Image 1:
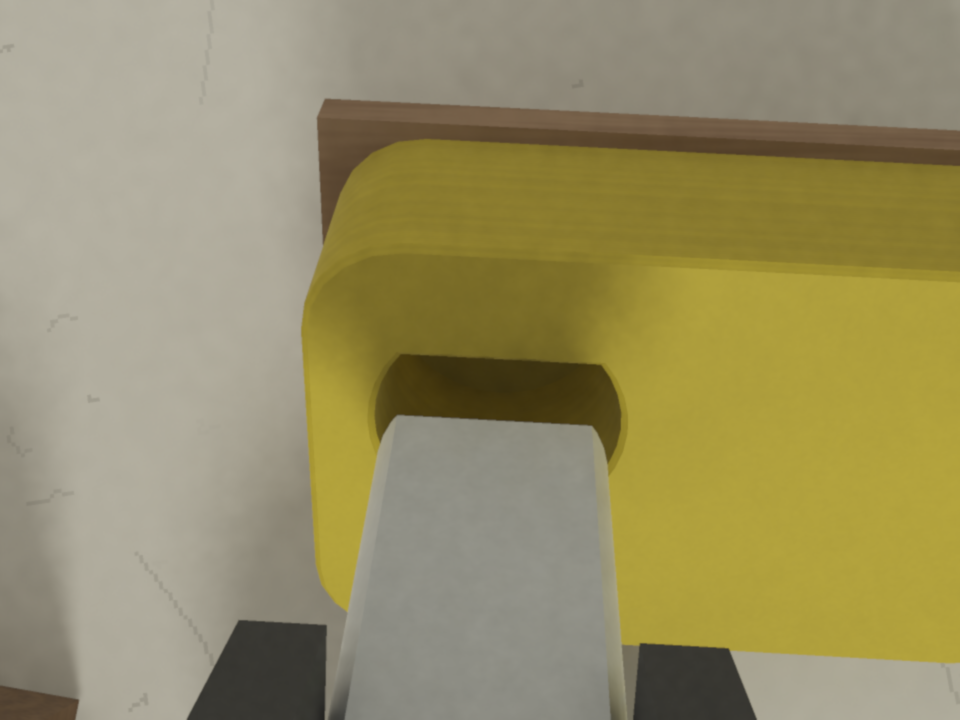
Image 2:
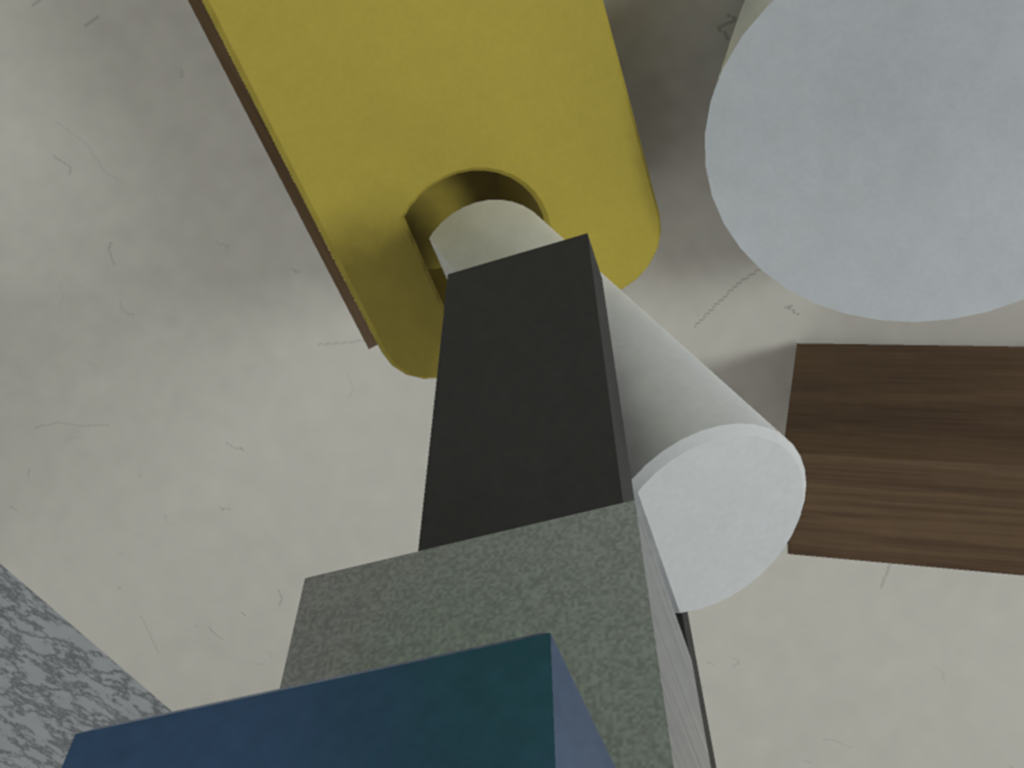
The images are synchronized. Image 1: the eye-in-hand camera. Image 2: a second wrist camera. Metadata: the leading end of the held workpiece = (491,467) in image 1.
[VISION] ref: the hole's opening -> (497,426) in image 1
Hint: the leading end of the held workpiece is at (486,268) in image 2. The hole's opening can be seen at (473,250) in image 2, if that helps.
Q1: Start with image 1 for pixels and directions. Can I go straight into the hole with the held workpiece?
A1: Yes. It's lined up and straight, so push it straight in.
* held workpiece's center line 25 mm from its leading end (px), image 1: (481,668)
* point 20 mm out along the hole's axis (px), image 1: (490,563)
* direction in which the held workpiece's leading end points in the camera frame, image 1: [0.04, -0.56, 0.83]
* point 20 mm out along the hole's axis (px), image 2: (516,299)
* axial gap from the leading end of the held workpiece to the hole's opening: 7 mm
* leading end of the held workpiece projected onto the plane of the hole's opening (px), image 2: (472,252)
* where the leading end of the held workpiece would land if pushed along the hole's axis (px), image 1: (494,424)
